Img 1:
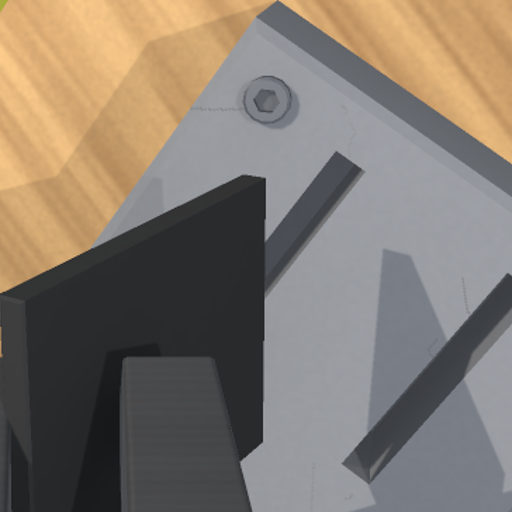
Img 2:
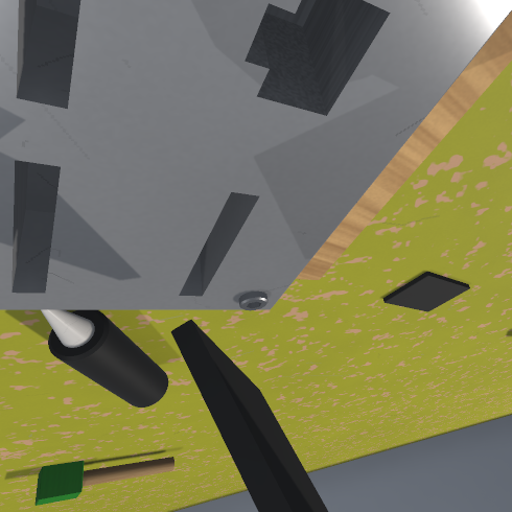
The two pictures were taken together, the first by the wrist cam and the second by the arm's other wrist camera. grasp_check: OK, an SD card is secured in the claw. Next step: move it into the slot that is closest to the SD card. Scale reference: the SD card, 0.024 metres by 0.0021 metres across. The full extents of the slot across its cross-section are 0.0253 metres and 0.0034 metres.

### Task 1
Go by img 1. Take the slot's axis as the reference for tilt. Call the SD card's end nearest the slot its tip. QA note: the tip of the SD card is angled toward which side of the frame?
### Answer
Right
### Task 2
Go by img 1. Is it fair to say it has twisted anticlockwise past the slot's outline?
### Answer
Yes
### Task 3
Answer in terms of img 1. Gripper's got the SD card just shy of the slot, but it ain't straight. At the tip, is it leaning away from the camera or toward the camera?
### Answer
Toward
